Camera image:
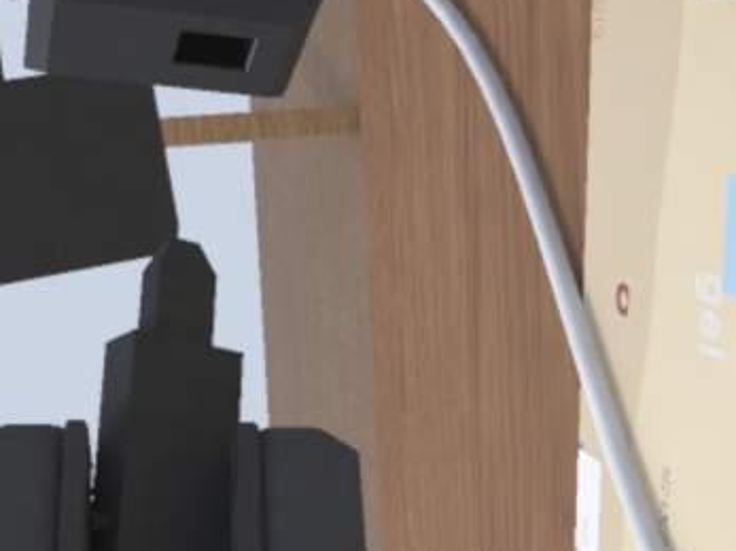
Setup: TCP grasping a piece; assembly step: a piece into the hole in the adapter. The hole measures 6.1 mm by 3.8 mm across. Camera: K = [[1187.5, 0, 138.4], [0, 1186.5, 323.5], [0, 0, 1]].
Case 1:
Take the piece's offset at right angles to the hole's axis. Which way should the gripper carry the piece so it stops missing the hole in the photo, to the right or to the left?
It should carry it to the right.
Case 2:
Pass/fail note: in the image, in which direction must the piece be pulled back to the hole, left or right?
Right
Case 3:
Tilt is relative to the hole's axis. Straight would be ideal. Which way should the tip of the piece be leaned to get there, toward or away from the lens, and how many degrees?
Away from the lens, 11°
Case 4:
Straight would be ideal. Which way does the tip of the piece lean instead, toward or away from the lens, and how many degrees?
Toward the lens, 11°
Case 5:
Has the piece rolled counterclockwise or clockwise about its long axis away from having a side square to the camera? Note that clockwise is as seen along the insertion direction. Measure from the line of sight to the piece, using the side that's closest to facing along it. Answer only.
clockwise
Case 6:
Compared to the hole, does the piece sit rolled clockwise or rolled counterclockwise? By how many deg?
clockwise, 20 deg
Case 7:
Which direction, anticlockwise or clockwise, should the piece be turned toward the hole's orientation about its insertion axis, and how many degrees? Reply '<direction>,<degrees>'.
anticlockwise,20
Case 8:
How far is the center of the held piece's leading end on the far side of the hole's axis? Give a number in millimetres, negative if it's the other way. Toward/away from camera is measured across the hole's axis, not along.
8.7
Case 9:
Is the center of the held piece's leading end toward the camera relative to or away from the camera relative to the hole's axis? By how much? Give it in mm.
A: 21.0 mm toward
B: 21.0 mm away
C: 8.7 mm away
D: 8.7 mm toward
C
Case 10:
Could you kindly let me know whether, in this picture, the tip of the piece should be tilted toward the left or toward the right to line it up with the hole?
The tip should be tilted toward the left.
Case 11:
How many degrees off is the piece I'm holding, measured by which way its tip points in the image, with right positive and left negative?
4°
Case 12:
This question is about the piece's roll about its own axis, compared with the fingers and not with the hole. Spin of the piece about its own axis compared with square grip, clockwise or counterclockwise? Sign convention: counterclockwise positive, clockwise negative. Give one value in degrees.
-29
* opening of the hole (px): (213, 51)
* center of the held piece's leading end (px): (181, 242)
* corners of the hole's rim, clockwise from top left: (181, 31), (255, 40), (245, 70), (173, 62)
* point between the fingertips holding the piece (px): (161, 440)
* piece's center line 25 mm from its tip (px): (160, 546)
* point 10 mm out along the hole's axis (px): (215, 151)
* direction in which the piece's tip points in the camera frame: [0.08, -0.95, 0.30]
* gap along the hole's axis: 12.8 mm
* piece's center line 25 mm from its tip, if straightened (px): (181, 533)
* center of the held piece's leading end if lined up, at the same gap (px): (215, 181)
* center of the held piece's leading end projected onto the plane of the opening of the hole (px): (182, 118)
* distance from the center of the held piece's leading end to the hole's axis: 9.1 mm
